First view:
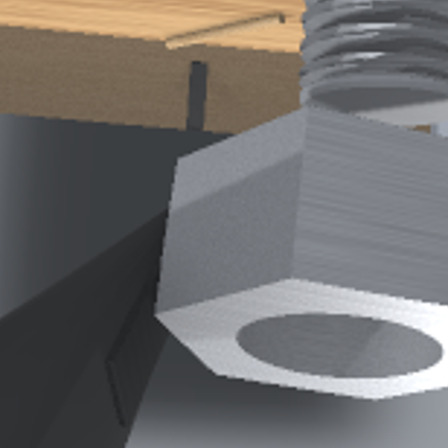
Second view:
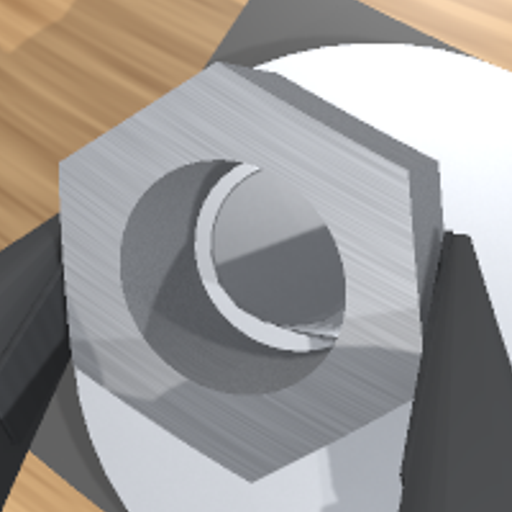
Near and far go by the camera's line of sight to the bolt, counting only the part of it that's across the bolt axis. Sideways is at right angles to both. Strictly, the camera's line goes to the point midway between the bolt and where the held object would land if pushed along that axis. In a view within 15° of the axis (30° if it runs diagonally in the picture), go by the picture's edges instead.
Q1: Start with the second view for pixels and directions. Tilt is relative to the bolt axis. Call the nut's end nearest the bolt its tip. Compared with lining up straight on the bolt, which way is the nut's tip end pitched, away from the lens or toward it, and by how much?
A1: Away from the lens, 8°

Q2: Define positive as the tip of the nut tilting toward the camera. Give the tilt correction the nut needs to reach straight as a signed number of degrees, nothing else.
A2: 8

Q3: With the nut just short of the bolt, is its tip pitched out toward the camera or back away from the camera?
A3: Back away from the camera

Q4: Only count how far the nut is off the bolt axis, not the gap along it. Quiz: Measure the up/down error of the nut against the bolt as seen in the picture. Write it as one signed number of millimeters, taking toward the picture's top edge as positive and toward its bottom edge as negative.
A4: -1.4 mm

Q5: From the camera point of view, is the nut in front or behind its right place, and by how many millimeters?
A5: In front, 5.1 mm

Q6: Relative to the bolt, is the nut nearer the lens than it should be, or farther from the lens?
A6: Nearer

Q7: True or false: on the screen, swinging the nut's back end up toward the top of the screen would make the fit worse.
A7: False
